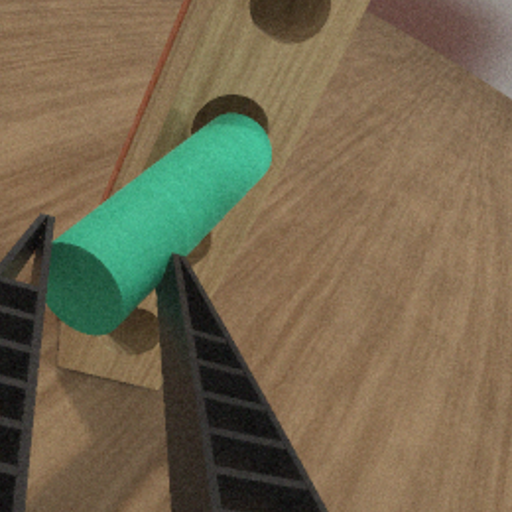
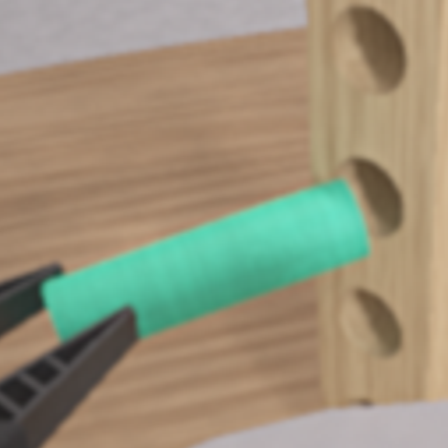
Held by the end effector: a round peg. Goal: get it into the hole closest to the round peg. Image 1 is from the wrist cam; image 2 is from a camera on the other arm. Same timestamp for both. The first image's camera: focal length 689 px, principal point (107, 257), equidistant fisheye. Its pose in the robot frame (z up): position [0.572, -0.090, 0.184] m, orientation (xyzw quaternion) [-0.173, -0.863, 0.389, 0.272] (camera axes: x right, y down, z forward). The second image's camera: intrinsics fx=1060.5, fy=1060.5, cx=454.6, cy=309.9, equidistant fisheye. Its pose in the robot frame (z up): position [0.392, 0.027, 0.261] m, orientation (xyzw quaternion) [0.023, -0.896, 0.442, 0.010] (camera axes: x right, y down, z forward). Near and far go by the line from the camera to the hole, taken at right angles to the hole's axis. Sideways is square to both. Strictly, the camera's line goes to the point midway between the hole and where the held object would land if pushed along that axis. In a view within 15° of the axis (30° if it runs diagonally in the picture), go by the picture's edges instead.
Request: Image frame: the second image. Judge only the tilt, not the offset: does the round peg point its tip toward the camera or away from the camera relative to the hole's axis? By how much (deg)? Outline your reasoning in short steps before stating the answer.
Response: If it were straight, the round peg would be seen about 49° from end-on
It's seen about 80° from end-on
Its tail end leans 80 - 49 = 31° away from the camera, so its tip points toward the camera
Answer: toward, 31°
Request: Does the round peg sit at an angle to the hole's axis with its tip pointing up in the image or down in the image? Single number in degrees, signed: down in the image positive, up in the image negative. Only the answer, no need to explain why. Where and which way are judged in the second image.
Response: 15
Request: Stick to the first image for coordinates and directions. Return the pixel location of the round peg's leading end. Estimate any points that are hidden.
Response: (236, 148)
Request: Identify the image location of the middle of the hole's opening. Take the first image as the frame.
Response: (230, 131)
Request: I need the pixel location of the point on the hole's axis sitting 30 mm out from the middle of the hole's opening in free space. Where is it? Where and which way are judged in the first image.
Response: (248, 180)
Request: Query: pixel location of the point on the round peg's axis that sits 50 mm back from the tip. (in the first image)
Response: (153, 223)
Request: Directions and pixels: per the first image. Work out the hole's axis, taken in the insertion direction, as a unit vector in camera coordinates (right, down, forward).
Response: [-0.01, -0.59, 0.81]
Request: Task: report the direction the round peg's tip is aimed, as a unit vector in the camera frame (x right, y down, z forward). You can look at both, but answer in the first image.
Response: [0.54, -0.47, 0.70]
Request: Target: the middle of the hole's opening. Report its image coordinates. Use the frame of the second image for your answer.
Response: (368, 197)
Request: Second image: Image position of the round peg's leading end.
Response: (354, 217)
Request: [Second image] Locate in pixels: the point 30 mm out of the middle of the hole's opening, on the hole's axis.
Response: (293, 248)
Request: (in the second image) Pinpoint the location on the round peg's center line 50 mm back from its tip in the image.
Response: (172, 282)
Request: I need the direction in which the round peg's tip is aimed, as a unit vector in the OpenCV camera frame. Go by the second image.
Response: [0.91, -0.34, 0.24]
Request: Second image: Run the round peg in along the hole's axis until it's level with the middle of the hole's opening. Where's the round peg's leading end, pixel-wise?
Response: (372, 204)
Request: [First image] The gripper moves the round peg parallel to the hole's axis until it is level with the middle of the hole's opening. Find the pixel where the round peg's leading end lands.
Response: (232, 137)
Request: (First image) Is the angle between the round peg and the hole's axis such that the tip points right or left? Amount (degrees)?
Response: right, 29°
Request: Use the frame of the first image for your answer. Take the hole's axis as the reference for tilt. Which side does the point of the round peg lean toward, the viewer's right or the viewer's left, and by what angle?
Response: The viewer's right, 29°
